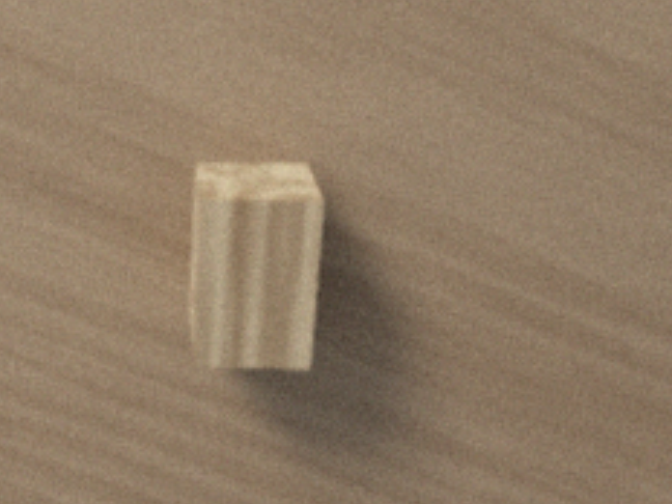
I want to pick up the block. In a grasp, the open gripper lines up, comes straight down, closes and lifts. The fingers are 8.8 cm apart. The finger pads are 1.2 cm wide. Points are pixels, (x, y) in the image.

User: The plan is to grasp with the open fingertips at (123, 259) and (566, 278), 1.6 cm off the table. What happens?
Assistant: It's held firmly, and lifts cleanly.
